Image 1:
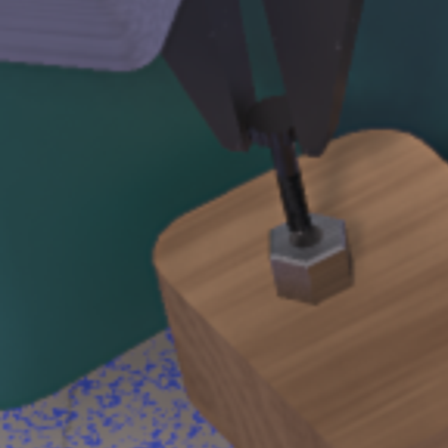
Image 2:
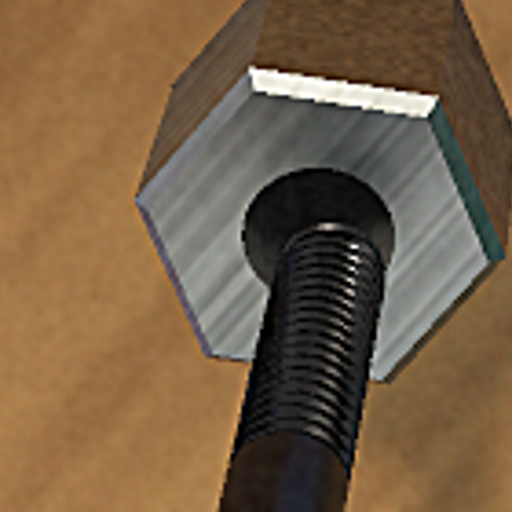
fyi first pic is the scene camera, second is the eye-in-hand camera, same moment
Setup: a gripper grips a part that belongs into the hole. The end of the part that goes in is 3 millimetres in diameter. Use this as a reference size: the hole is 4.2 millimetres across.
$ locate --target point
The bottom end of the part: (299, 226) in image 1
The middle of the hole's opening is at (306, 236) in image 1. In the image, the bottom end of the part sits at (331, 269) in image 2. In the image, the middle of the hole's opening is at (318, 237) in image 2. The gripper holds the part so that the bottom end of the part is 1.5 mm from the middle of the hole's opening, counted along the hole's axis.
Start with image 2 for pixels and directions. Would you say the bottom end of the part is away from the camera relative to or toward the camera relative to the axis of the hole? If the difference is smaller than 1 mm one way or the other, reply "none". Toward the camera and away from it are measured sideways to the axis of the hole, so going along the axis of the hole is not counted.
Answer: none
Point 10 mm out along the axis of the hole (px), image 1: (292, 171)
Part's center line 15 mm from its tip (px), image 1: (278, 127)
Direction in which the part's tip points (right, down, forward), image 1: [0.13, 0.81, 0.57]
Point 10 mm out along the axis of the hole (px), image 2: (265, 480)
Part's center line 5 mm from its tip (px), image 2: (307, 386)
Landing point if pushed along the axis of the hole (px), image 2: (338, 236)
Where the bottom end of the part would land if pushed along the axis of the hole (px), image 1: (302, 236)
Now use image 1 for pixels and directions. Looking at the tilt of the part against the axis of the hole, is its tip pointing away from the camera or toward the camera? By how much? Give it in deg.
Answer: 0°
